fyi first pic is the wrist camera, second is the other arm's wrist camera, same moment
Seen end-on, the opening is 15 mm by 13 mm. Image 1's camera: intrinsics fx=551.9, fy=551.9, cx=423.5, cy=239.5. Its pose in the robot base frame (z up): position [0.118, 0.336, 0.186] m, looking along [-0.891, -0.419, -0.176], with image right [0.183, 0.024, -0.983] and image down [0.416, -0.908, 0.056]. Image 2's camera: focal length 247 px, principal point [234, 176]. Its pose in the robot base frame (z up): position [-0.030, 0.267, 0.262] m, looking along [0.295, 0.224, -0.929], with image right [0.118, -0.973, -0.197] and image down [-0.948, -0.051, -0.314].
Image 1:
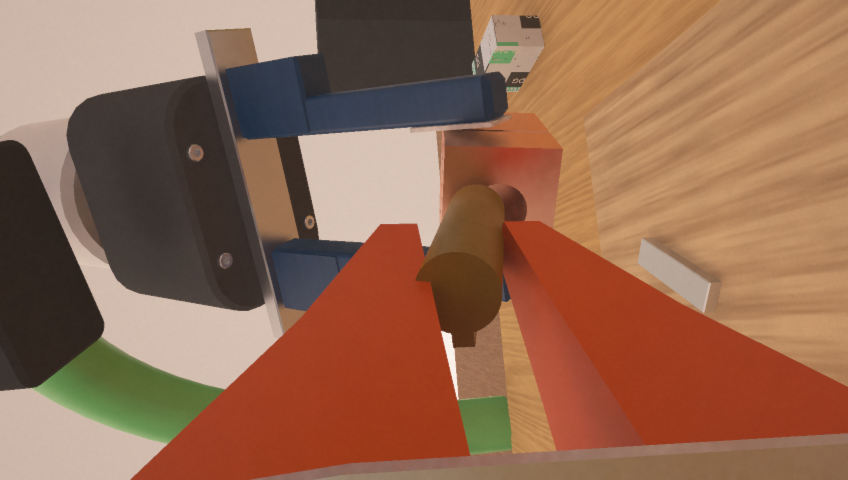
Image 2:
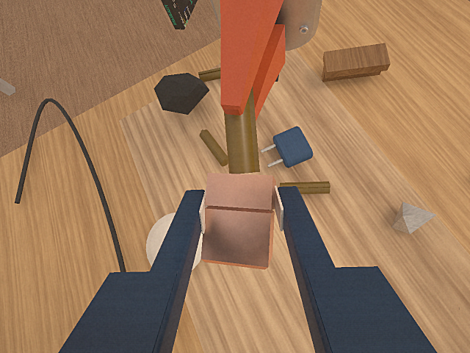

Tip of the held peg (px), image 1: [476, 211]
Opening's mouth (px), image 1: [498, 211]
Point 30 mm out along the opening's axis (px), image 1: [515, 272]
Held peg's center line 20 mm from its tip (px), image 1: [470, 236]
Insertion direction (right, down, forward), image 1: [0.02, -0.41, 0.91]
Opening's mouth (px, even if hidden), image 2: [244, 177]
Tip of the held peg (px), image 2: [242, 173]
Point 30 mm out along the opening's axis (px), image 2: [248, 118]
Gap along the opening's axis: 1.3 mm
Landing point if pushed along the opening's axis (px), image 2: [242, 176]
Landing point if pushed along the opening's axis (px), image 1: [476, 209]
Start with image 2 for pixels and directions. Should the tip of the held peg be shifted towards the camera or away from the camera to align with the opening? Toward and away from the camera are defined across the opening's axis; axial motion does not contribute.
Away
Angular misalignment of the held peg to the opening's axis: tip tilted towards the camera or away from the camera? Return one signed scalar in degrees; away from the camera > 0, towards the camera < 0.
+6
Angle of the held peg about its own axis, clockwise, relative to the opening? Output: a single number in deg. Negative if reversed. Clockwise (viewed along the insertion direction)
-10
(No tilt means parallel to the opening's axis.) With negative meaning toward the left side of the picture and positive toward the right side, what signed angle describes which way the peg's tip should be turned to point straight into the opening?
-8°
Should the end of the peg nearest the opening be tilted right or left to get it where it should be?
left
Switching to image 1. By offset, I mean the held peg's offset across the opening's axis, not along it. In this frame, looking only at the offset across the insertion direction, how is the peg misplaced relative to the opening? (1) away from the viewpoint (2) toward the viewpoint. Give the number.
2
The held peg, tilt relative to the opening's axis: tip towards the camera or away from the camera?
Away
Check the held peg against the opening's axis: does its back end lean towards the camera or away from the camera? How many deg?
9 degrees towards
